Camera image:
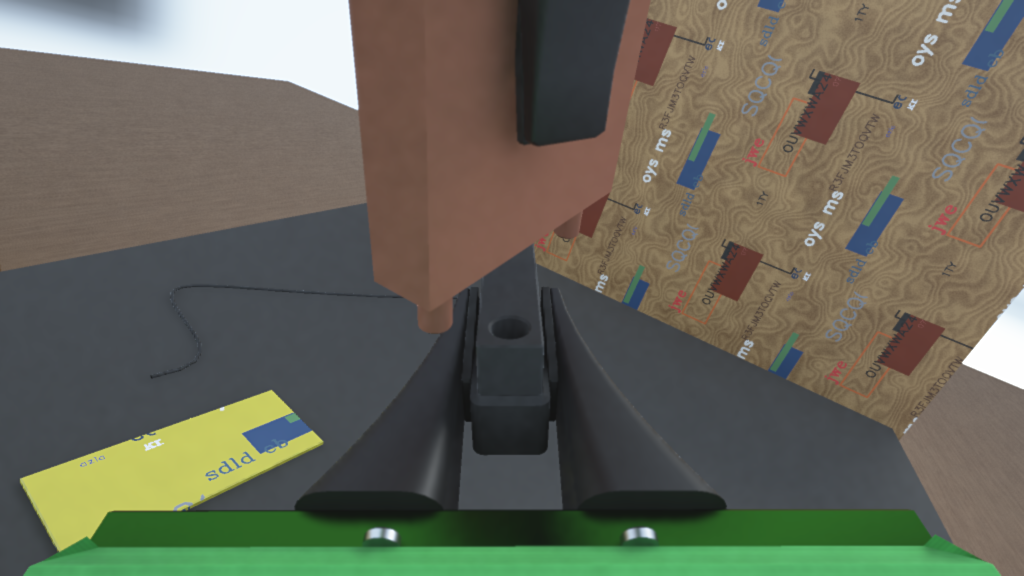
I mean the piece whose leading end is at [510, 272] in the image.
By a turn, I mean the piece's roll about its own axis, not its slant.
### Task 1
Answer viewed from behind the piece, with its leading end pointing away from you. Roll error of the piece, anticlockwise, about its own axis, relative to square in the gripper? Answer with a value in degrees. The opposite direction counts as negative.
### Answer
25

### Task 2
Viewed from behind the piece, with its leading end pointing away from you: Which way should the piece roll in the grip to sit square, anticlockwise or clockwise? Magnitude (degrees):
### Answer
Clockwise, 25°

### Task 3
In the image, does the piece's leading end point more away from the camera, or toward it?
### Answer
Away

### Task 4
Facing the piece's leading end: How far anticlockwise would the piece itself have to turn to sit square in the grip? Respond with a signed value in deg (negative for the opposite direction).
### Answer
25

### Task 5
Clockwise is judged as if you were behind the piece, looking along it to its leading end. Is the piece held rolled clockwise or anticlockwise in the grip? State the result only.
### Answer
Anticlockwise
